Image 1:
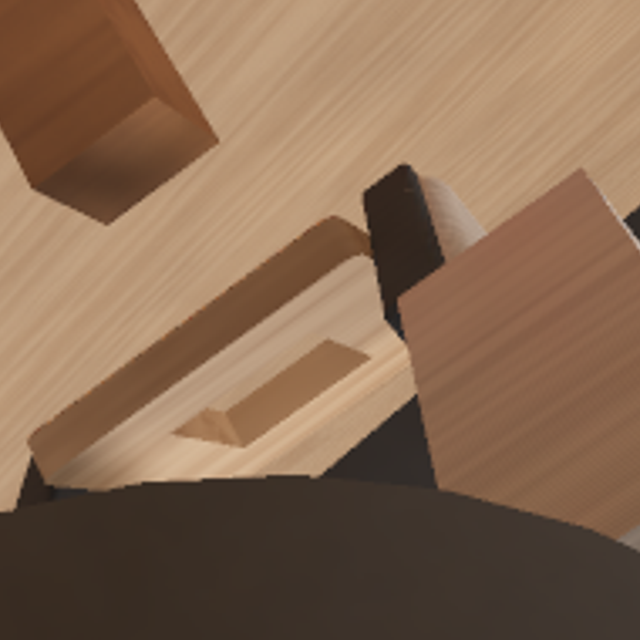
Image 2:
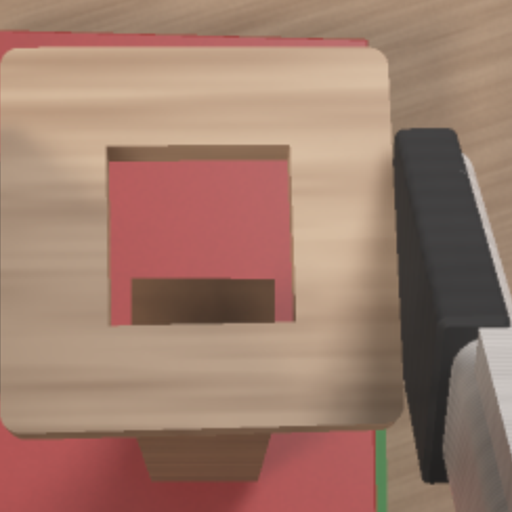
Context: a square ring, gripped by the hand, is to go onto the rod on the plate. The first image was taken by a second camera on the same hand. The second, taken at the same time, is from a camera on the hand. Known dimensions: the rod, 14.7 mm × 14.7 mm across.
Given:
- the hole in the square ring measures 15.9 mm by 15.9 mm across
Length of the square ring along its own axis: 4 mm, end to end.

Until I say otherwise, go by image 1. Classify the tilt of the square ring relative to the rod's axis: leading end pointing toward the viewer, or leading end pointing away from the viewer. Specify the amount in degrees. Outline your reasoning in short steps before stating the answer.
Leading end at (254, 356)
10 mm back along its center line: (305, 447)
If it were straight, that would be at (305, 447)
The difference has a component of 0.0 px toward the viewer
At about 2.99 px/mm, that's 0.0 / 2.99 = 0.0 mm
Its rear end leans asin(0.0 / 10) = 0° that way
Answer: 0°

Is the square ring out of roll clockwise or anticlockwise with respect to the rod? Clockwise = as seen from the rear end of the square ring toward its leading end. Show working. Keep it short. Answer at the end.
Across its leading end, its midline runs from (116, 455) to (399, 251)
Matched to the rod, that would run from (114, 455) to (400, 252)
So it's rolled about 2° anticlockwise
Answer: Anticlockwise

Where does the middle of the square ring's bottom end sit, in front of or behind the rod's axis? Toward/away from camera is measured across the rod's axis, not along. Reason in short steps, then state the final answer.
Leading end at (254, 356), rod at (129, 164)
Gap along the axis ≈ 21.8 mm
Pushed straight on, it lands at (152, 177)
Its miss has a component of 21.7 px away from the viewer
Scale that way ≈ 4.79 px/mm
Offset = 21.7 / 4.79 = 4.5 mm
Answer: Behind

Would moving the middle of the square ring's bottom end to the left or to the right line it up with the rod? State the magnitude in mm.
Left, 1.4 mm
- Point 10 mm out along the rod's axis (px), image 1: (175, 246)
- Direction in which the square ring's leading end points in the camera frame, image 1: [-0.47, -0.77, 0.43]
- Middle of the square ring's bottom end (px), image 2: (200, 246)
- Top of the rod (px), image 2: (203, 348)
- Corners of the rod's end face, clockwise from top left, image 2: (131, 277), (274, 278), (275, 419), (129, 419)
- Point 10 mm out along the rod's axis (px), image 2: (202, 327)
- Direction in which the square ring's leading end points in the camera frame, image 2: [-0.09, 0.18, 0.98]
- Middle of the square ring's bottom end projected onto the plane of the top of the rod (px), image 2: (202, 303)

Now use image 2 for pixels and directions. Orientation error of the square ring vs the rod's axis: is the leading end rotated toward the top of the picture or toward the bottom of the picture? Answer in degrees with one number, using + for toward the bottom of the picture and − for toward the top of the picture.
0

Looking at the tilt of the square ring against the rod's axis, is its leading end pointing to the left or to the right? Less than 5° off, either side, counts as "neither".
neither
